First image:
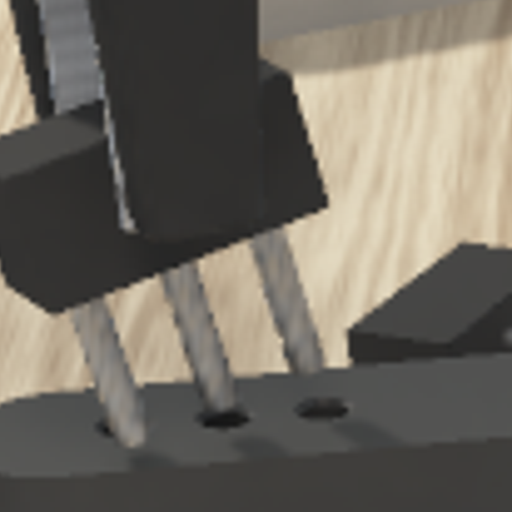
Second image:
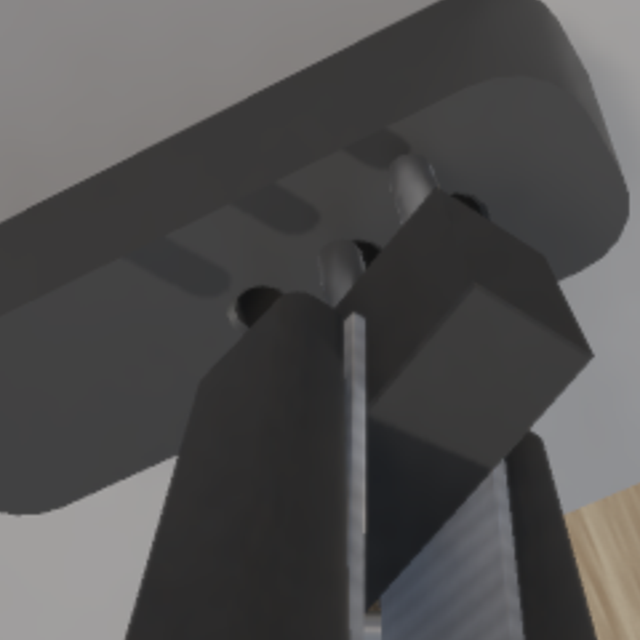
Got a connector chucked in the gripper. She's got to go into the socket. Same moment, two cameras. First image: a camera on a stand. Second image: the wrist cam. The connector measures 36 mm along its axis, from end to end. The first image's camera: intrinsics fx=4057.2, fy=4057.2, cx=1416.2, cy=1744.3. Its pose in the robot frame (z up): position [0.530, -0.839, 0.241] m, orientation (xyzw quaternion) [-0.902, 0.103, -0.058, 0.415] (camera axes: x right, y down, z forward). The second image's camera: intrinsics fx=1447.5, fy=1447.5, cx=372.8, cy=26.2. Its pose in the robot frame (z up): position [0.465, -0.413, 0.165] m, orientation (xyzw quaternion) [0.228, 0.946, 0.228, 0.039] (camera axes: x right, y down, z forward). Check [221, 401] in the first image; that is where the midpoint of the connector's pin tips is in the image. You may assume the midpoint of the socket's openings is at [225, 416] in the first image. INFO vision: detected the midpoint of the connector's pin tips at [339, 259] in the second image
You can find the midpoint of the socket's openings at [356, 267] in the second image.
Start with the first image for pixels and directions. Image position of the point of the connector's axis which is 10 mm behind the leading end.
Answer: [195, 323]
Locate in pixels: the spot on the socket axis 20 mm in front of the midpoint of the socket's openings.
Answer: [197, 256]
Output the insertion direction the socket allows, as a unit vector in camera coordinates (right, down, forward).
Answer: [-0.02, 0.76, 0.65]
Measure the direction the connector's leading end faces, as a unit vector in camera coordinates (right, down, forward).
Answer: [0.11, 0.72, 0.69]
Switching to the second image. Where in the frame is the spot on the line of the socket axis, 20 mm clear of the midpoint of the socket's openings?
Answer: [361, 392]
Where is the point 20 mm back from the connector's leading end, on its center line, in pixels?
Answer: [366, 370]
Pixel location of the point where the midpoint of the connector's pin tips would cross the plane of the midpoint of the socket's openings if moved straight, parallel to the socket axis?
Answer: [339, 239]
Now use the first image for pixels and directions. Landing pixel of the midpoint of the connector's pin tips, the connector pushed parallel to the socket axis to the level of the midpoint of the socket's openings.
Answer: [226, 430]
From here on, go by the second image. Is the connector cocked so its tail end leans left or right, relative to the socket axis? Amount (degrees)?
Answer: 7 degrees right
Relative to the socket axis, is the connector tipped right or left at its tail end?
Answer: Right
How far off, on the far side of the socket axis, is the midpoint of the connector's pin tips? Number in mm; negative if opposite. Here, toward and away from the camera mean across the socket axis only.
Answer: -3.8
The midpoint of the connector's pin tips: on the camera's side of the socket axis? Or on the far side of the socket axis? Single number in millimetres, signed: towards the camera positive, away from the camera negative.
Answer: 3.8
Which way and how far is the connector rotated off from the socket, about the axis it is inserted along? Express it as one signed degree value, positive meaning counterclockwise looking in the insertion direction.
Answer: +23°
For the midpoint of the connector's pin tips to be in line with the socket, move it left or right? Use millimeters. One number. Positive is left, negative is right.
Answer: -1.8
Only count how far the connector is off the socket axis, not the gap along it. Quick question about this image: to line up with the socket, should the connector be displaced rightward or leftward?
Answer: It should be displaced rightward.
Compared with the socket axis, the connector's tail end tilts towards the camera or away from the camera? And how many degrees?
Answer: 5 degrees towards
